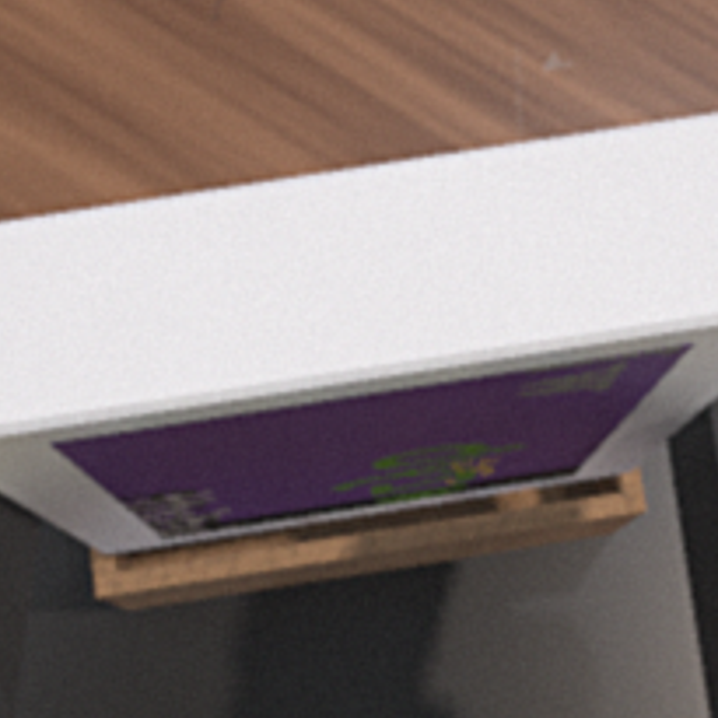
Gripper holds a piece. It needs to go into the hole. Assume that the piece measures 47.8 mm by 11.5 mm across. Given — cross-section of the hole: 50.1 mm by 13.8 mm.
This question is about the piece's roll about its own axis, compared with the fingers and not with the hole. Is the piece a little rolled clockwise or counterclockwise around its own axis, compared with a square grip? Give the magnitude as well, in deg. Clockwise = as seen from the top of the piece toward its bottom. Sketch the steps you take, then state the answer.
Across its bottom, its midline runs from x=103, y=491 to x=612, y=412
Square in the fingers, that would run from x=101, y=453 to x=616, y=449
So it's rolled about 8° counterclockwise
Final answer: Counterclockwise, 8°
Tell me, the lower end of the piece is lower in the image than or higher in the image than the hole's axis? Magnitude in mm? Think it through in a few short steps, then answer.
Bottom at x=359, y=451, hole at x=358, y=463
Gap along the axis ≈ 14.5 mm
Pushed straight in, it lands at x=359, y=471
Its miss has a component of 8.5 px toward the bottom of the picture
Scale that way ≈ 10.06 px/mm
Offset = 8.5 / 10.06 = 0.8 mm
Final answer: Lower, 0.8 mm
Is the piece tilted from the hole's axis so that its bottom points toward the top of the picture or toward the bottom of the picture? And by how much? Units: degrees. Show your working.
Bottom at x=359, y=451
50 mm back along its center line: x=357, y=344
If it were straight, that would be at x=358, y=344
The difference has a component of 0.1 px toward the bottom of the picture
At about 15.38 px/mm, that's 0.1 / 15.38 = 0.0 mm
Its top leans asin(0.0 / 50) = 0° that way
Final answer: 0°
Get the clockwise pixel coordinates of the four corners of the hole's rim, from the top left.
x=97, y=433, x=596, y=356, x=621, y=492, x=116, y=571
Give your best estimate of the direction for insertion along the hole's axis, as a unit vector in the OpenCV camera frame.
[0.00, 0.15, 0.99]
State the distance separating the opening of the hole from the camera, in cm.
18.1 cm
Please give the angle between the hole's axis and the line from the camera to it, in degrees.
8°
